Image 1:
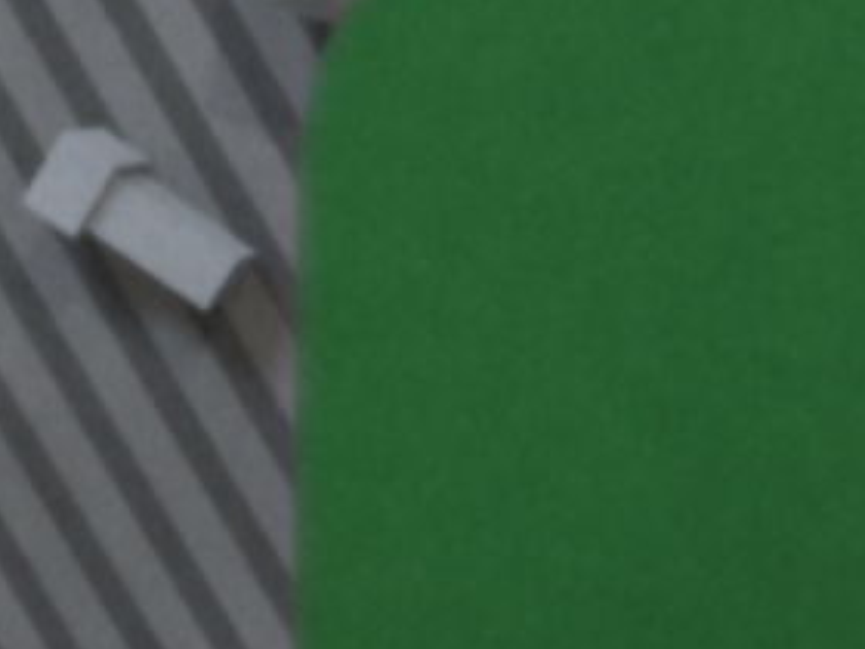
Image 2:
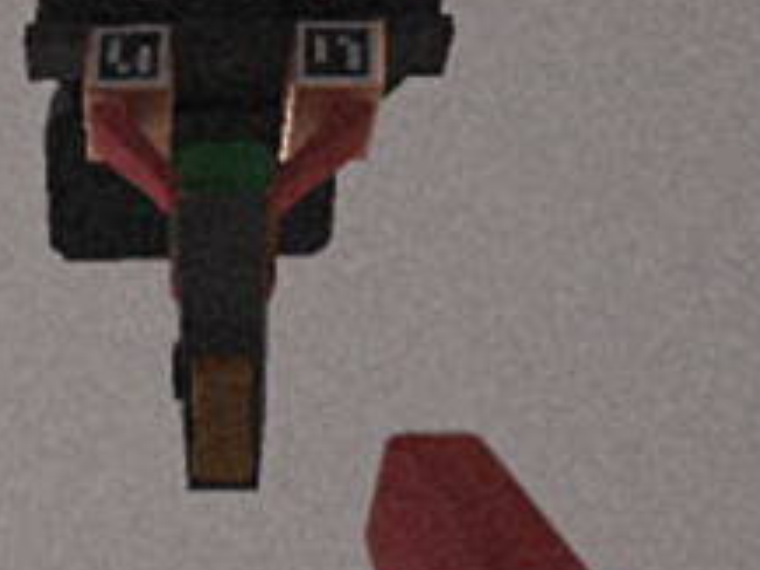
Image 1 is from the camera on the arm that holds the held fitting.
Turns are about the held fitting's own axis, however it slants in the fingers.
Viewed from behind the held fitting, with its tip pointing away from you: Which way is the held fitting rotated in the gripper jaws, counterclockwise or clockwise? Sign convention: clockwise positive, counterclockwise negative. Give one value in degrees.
3
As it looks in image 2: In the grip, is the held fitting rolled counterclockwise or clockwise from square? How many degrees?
Counterclockwise, 3 degrees
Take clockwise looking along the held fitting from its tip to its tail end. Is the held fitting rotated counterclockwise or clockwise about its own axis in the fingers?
Counterclockwise
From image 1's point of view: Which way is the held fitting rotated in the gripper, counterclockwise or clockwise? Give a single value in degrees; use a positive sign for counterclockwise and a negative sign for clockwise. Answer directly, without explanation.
-3
